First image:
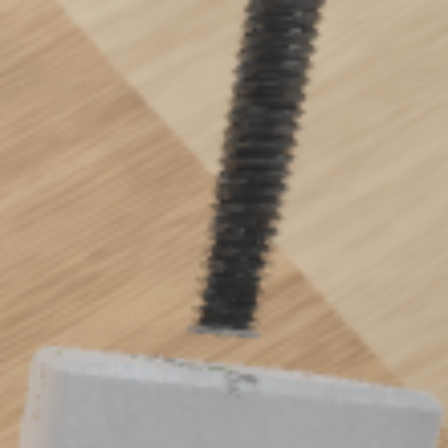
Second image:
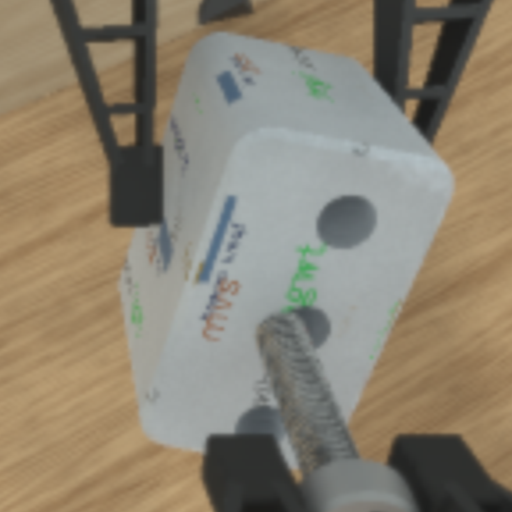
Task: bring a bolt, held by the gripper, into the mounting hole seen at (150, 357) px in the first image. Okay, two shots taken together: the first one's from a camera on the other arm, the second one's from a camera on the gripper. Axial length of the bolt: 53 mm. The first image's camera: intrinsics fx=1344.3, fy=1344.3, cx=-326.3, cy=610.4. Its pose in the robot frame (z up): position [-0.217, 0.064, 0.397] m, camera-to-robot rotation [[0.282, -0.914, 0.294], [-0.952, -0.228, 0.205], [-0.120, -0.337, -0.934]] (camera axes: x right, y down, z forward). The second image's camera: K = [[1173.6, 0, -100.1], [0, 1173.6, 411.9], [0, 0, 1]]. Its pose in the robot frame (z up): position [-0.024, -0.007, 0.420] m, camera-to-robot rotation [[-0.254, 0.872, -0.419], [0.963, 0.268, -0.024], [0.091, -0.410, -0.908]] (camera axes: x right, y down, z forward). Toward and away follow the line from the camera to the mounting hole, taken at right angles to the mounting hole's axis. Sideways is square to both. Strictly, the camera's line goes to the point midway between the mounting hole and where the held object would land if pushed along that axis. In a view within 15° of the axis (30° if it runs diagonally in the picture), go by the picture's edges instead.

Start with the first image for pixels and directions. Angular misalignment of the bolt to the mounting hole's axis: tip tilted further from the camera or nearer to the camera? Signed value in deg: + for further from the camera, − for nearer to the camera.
0

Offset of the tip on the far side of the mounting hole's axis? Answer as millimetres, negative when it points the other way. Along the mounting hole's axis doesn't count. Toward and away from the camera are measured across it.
-19.0

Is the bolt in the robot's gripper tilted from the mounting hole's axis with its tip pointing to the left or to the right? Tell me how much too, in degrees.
0°
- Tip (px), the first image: [223, 335]
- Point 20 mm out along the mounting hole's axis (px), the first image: [179, 190]
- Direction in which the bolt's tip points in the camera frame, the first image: [-0.09, 0.97, 0.23]
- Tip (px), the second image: [279, 332]
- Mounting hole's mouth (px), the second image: [261, 427]
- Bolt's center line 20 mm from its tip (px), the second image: [304, 398]
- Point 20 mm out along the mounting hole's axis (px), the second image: [284, 498]
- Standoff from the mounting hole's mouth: 3.4 mm
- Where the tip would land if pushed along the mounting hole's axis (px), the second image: [275, 321]
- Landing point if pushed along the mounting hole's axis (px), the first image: [217, 366]
